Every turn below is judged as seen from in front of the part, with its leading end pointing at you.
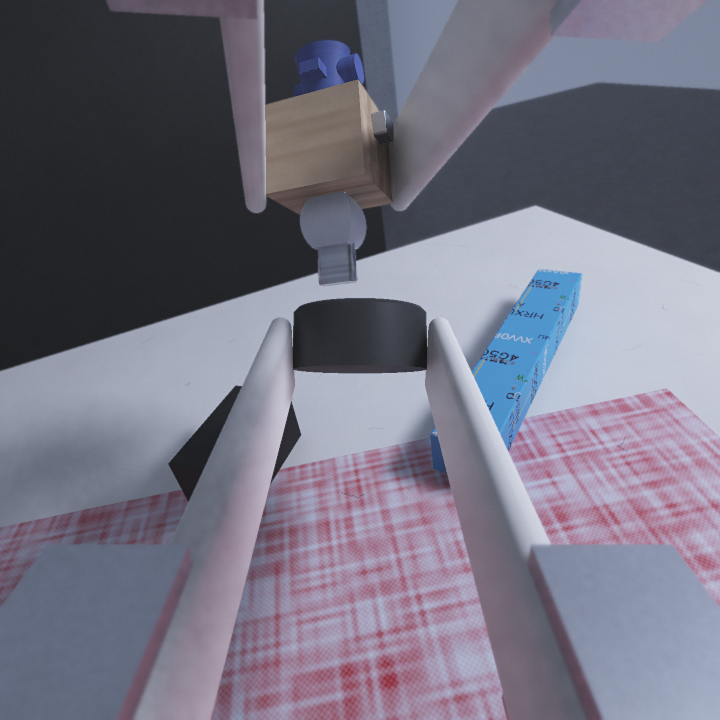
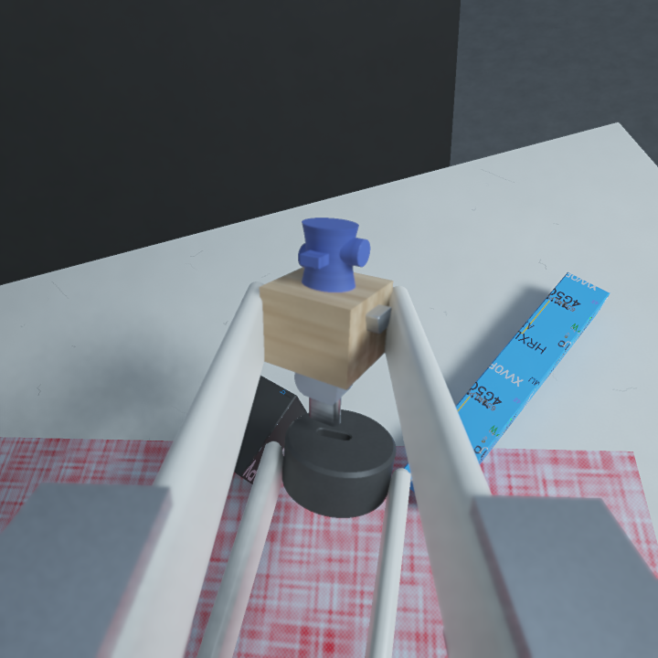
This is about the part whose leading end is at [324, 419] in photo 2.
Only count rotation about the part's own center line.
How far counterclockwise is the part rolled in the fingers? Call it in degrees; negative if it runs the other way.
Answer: 30
